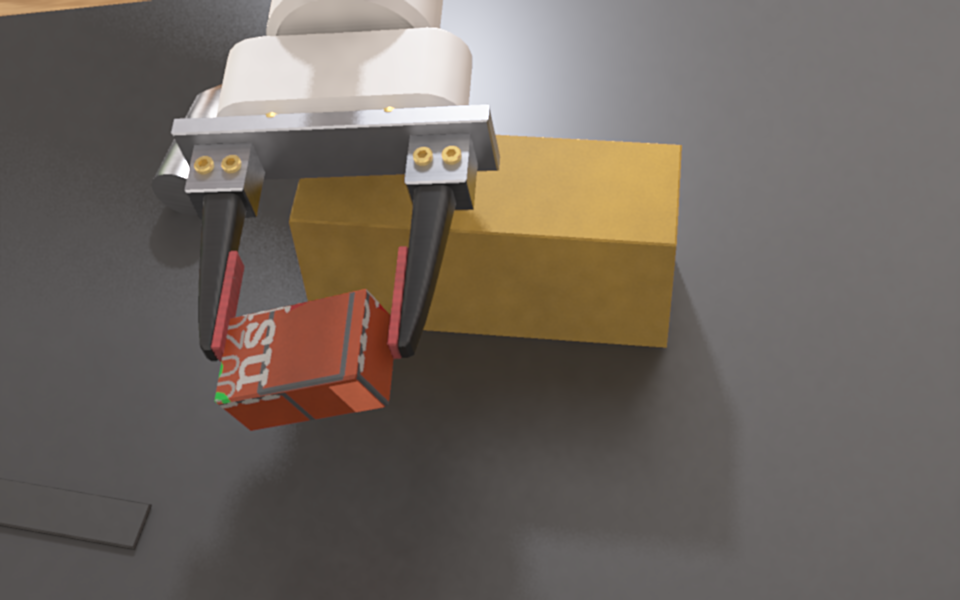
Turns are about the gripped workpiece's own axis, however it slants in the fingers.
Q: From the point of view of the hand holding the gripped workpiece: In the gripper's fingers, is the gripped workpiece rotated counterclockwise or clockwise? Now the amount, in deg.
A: Clockwise, 16.9°
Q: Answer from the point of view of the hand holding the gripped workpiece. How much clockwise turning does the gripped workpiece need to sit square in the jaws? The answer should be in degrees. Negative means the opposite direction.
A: -16.9
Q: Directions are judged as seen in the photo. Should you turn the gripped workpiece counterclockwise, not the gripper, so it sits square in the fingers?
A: No
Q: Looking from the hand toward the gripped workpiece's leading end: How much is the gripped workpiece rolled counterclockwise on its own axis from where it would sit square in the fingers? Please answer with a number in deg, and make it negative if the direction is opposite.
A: -16.9
